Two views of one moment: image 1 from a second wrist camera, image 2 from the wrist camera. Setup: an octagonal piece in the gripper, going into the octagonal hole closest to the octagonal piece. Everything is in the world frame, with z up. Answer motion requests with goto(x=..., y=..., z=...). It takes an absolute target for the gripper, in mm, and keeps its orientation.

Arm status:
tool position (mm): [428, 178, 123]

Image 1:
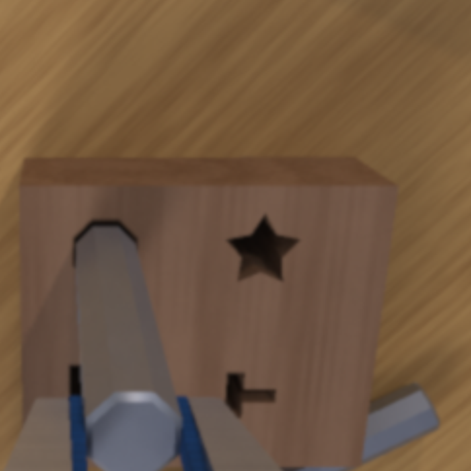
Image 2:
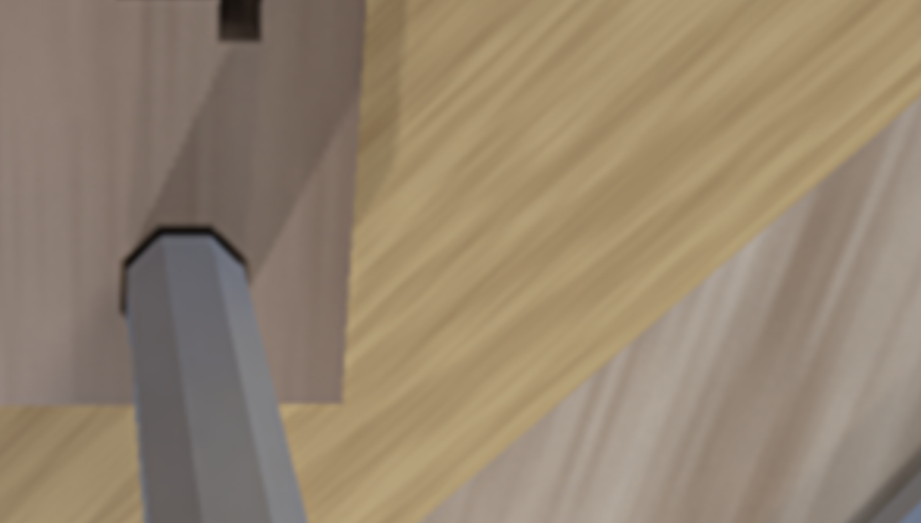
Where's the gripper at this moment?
[428, 178, 123]

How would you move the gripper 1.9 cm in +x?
goto(x=447, y=178, z=123)
